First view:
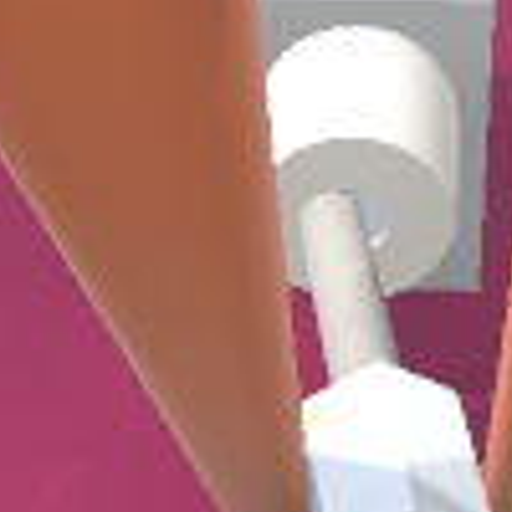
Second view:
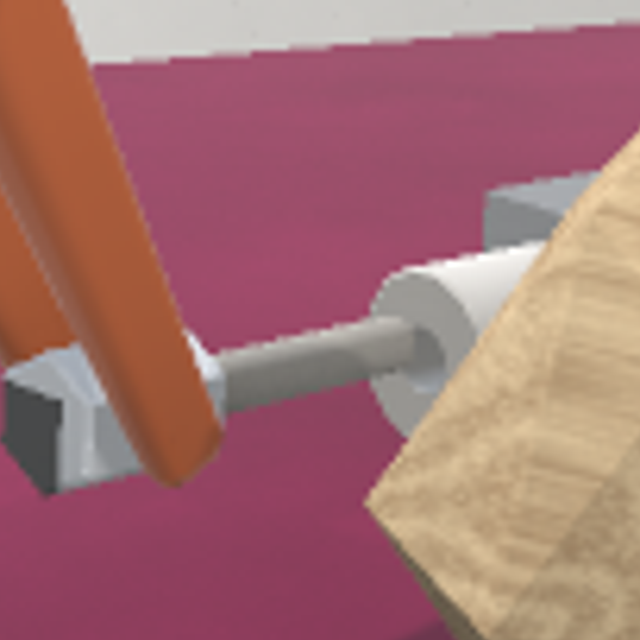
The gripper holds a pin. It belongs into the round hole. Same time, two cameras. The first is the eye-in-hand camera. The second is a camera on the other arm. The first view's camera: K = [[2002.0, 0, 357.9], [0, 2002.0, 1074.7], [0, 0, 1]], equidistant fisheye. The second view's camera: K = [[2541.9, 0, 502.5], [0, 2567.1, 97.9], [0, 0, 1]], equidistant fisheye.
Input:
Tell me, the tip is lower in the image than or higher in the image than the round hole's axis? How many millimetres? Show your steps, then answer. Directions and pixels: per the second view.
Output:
Tip at (393, 343), round hole at (423, 360)
Gap along the axis ≈ 2.4 mm
Pushed straight in, it lands at (411, 339)
Its miss has a component of 23.2 px up in the image
Scale that way ≈ 10.2 px/mm
Offset = 23.2 / 10.2 = 2.3 mm
=> 2.3 mm higher
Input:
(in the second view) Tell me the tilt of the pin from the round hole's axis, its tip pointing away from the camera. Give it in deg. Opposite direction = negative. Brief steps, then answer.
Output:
If it were straight, the pin would be seen about 50° from end-on
It's seen about 41° from end-on
Its back end leans 50 - 41 = 9° towards the camera, so its tip points away from the camera
=> 9
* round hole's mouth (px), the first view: (352, 220)
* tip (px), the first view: (330, 220)
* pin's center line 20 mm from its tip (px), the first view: (360, 352)
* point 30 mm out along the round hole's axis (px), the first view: (341, 443)
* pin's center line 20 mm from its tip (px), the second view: (256, 376)
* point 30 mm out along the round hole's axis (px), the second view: (179, 415)
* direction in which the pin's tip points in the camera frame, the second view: [0.60, -0.08, 0.79]
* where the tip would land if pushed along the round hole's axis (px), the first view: (331, 204)
